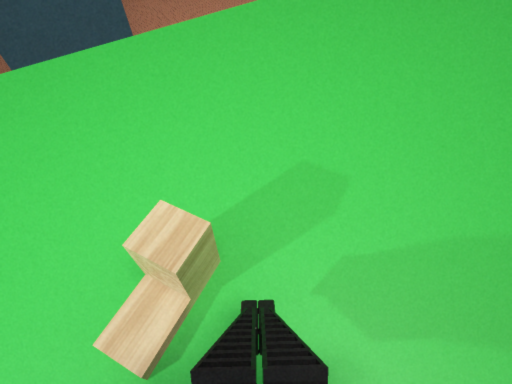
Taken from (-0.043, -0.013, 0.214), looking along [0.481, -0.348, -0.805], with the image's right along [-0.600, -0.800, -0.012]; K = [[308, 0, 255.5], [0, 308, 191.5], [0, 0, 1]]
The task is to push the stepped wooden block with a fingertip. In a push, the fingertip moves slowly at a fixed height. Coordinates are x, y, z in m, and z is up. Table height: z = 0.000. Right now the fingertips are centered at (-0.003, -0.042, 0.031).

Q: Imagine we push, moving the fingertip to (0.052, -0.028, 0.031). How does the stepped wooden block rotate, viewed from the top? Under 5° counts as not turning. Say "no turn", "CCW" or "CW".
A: CCW

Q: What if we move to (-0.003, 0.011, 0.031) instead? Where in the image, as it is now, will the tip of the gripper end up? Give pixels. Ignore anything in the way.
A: (177, 376)

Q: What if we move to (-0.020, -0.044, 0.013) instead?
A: (278, 341)

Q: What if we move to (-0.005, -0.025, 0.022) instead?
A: (238, 337)

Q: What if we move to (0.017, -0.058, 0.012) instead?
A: (259, 280)

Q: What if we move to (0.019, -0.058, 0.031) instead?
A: (256, 266)
